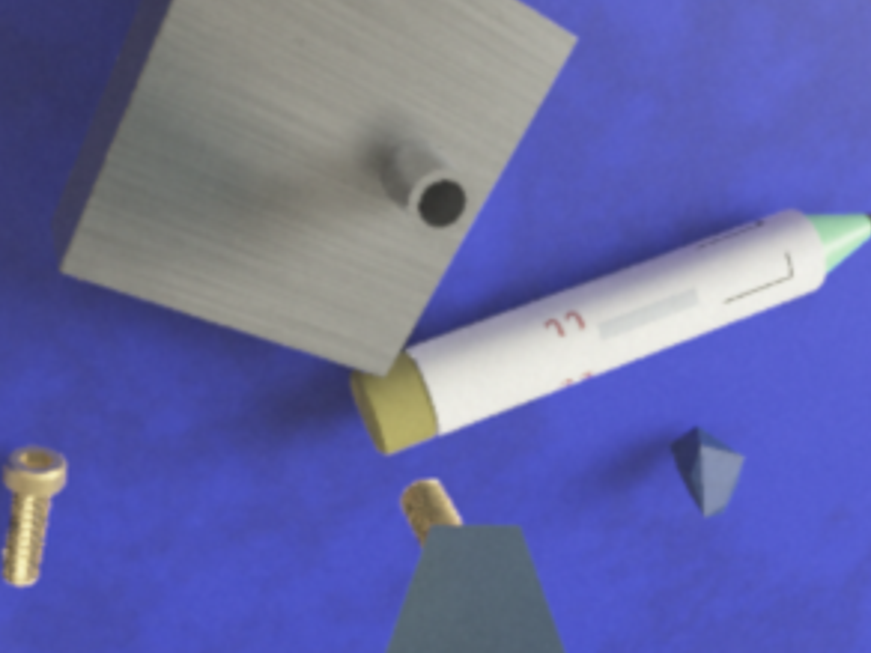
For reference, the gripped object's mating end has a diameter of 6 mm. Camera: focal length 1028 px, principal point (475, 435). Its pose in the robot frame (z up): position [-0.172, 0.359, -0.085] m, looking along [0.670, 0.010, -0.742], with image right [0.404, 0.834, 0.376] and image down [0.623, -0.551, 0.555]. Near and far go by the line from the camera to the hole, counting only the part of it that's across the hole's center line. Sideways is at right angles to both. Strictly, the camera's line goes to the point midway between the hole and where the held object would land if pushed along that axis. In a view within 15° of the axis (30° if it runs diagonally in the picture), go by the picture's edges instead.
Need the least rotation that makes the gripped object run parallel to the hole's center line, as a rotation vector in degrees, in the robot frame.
[-1, 0, 0]
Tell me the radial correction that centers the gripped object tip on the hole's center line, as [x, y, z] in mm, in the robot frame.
[-17.5, 24.3, 0.0]
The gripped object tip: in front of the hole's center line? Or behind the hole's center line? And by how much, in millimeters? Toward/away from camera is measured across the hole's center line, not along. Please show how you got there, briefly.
Tip at (421, 496), hole at (442, 204)
Gap along the axis ≈ 28.7 mm
Pushed straight in, it lands at (356, 382)
Its miss has a component of 96.2 px away from the viewer
Scale that way ≈ 5.82 px/mm
Offset = 96.2 / 5.82 = 16.5 mm
Answer: 16.5 mm behind
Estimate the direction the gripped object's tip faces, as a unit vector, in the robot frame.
[0.00, 0.02, -1.00]
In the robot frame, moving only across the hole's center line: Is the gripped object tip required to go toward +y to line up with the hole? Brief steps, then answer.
Move to the right ≈ 25.0 mm, along [-0.04, 1.00, 0.00]
Move away from the viewer ≈ -16.5 mm, along [1.00, 0.04, 0.00]
y: 25.0 × 1.0 + -16.5 × 0.04 = 24.3 mm
Answer: yes
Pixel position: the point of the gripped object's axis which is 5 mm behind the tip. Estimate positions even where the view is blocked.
(433, 520)
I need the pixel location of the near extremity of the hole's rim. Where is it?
(430, 184)
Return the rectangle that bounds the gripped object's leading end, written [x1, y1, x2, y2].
[400, 478, 441, 513]
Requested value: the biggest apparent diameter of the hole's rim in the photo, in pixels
52
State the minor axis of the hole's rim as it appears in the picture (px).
45
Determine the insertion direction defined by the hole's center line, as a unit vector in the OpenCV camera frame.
[-0.38, -0.55, 0.74]
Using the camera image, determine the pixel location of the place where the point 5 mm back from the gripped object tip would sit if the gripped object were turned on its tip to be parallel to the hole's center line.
(434, 520)
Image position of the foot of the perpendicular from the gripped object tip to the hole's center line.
(527, 297)
